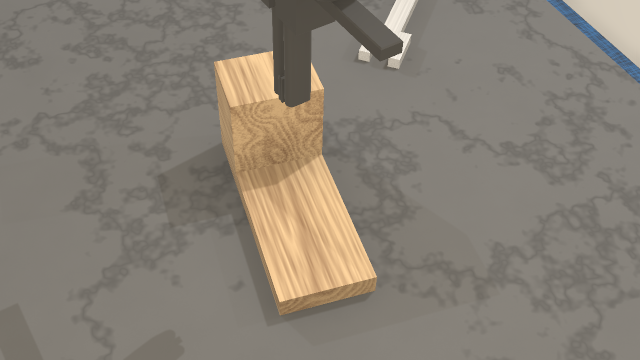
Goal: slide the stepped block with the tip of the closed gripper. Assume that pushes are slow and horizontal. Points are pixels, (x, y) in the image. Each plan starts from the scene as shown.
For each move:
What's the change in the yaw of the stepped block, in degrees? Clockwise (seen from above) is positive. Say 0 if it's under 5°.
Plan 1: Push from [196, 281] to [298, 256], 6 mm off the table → -16
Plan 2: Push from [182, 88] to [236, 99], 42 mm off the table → 11
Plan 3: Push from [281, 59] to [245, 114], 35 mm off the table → -16
